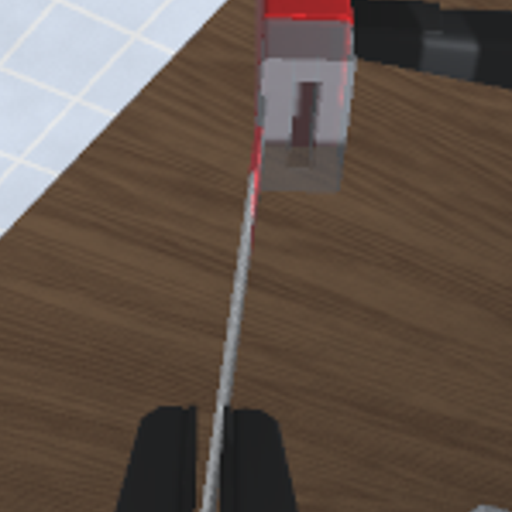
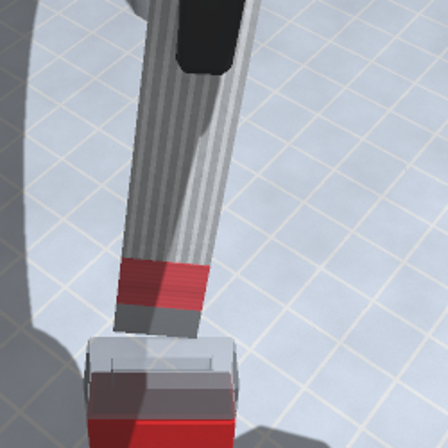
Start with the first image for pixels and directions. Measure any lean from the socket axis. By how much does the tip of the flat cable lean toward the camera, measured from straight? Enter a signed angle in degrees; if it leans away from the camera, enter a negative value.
-7°
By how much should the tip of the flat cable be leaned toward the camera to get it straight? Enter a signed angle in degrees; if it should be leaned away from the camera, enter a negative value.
7°
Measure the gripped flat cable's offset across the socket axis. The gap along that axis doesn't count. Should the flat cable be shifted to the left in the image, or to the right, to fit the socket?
It should be shifted to the right.
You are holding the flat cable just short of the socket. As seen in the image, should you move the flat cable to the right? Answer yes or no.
Yes
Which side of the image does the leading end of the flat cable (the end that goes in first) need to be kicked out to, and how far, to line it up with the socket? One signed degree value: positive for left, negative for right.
5°
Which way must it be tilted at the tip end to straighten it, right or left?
left
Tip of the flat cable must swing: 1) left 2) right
1
